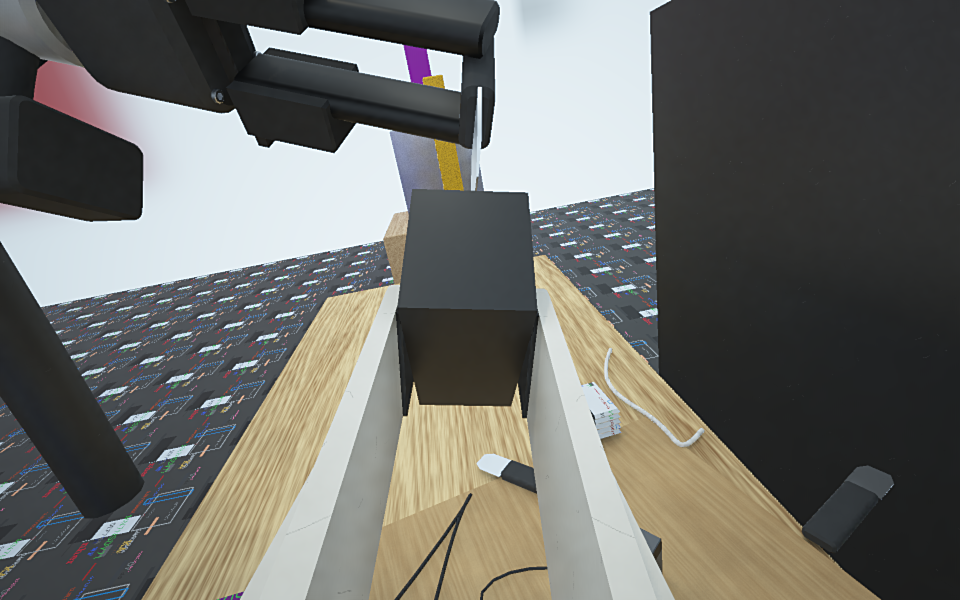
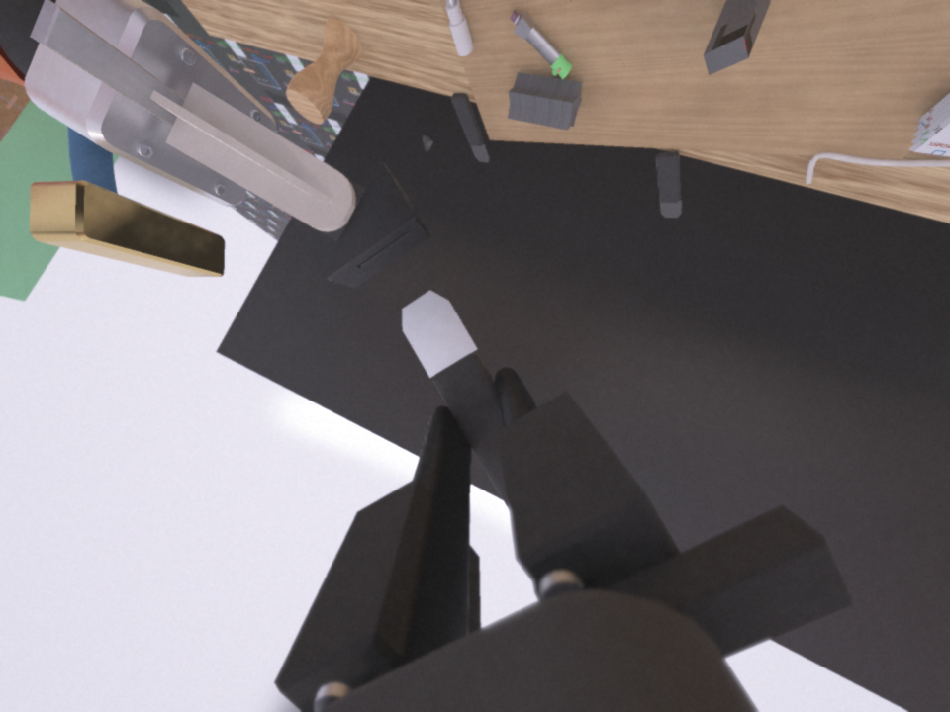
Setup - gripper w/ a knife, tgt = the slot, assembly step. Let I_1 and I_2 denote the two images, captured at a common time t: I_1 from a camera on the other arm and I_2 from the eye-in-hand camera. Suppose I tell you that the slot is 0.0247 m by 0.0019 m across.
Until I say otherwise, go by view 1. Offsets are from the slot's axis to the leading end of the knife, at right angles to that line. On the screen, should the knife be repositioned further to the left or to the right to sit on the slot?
It should be repositioned further to the left.
